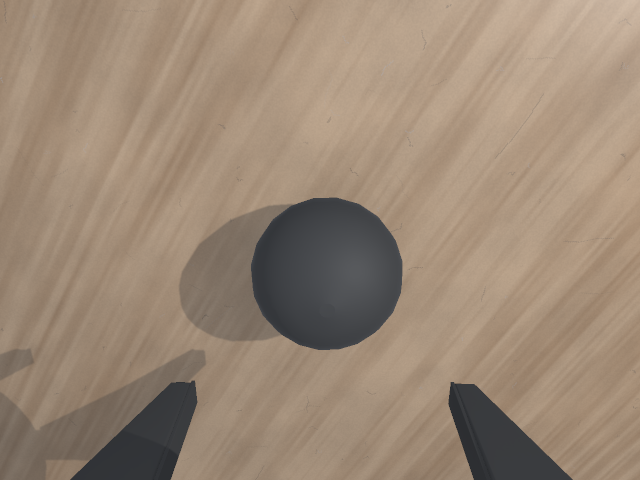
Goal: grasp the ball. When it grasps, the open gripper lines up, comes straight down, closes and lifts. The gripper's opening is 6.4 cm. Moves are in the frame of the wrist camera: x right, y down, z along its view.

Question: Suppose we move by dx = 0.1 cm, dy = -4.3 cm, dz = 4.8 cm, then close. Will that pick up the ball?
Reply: No

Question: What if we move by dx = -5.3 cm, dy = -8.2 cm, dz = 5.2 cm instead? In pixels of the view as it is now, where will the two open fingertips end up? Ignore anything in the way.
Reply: [84, 116] and [263, 117]

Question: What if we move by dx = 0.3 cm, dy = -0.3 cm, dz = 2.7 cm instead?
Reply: [226, 356] and [436, 357]

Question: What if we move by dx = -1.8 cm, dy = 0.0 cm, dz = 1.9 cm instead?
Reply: [150, 371] and [371, 373]

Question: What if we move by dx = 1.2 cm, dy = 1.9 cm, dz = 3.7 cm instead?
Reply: [261, 415] and [458, 416]
